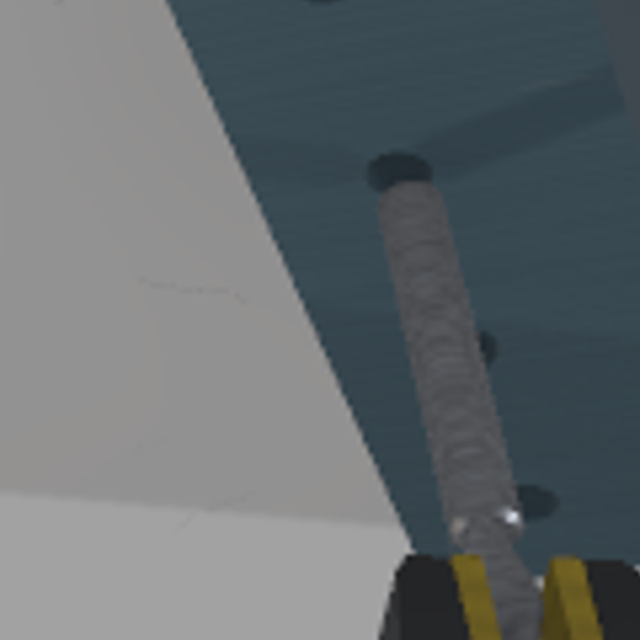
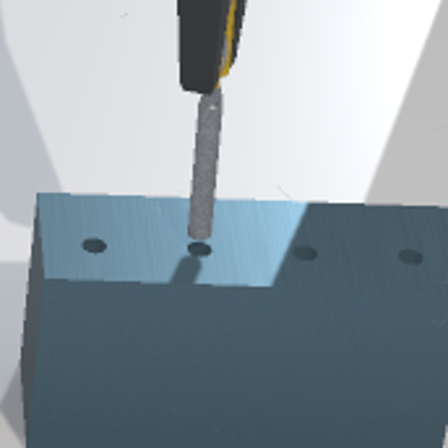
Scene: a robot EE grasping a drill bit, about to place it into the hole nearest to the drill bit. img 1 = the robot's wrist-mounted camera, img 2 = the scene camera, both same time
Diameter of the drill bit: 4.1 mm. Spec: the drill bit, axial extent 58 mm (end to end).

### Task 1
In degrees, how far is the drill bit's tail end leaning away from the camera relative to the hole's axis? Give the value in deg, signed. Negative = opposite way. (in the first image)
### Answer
-3
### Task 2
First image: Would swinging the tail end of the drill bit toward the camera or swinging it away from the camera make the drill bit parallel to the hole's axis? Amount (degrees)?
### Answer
3° away
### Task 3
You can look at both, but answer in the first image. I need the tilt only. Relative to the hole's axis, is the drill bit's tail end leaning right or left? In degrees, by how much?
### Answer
8° right
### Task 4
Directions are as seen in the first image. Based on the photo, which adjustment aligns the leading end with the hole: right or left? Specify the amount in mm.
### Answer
0.6 mm left
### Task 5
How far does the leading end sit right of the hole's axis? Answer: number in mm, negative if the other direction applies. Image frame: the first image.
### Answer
0.6
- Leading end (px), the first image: (408, 199)
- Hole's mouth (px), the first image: (399, 175)
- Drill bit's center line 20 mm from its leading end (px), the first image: (467, 447)
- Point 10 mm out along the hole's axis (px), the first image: (401, 296)
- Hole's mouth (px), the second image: (199, 249)
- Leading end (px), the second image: (199, 236)
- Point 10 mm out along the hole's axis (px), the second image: (205, 204)
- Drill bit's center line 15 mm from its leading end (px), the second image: (205, 159)
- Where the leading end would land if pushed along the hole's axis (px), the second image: (197, 247)
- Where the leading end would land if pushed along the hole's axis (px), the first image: (408, 171)
